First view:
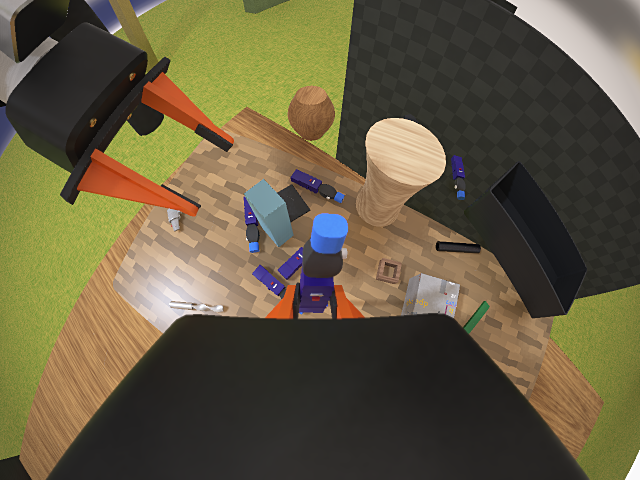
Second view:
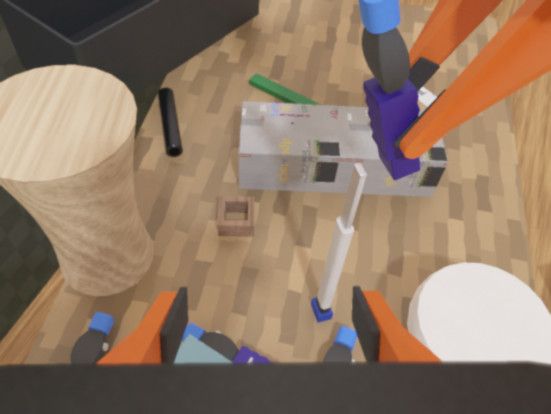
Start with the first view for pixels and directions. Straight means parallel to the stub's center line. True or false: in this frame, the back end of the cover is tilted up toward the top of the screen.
True
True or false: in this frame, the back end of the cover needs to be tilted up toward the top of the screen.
False
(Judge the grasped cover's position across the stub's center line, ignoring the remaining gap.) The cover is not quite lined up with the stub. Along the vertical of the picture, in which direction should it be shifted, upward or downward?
Upward
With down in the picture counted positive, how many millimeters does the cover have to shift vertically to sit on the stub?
-9.9 mm
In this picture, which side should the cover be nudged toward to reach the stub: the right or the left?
It should be nudged toward the right.
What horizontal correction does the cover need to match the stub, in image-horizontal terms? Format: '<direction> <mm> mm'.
right 10.8 mm
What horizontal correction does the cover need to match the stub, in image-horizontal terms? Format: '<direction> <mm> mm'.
right 10.8 mm
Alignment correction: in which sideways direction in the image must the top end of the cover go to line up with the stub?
Left
